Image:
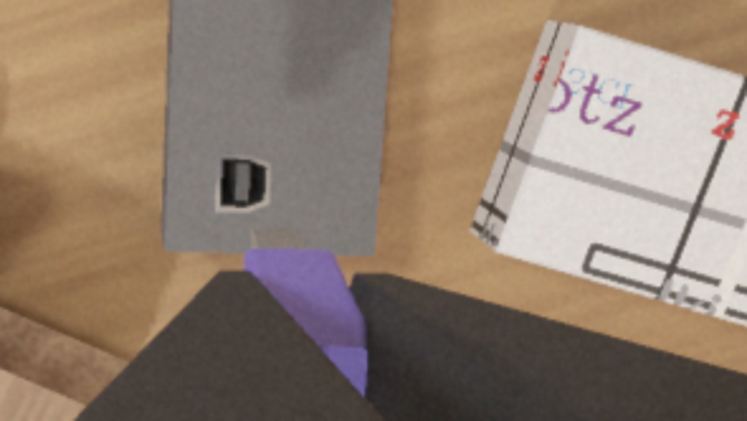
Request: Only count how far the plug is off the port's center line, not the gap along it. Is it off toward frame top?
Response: No

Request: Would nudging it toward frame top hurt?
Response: No

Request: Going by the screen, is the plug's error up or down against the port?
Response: The error is down on the screen.

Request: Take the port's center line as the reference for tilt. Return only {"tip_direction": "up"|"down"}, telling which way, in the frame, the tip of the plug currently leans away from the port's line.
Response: {"tip_direction": "up"}

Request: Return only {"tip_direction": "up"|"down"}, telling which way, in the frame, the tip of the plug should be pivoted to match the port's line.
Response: {"tip_direction": "down"}

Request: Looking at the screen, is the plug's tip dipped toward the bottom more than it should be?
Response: No

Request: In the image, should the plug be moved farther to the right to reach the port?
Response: No

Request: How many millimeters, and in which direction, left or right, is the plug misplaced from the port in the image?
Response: 1.4 mm, right

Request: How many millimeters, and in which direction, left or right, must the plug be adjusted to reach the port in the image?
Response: 1.4 mm, left
